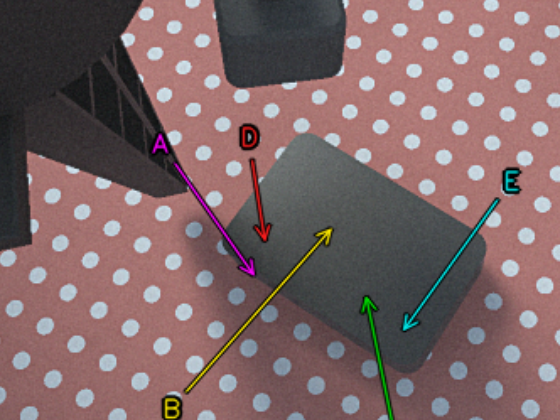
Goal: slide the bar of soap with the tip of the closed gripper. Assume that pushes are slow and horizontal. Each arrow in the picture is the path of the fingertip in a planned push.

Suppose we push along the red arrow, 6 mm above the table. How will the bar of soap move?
It slides, and turns counterclockwise by about 20° (seen from above).
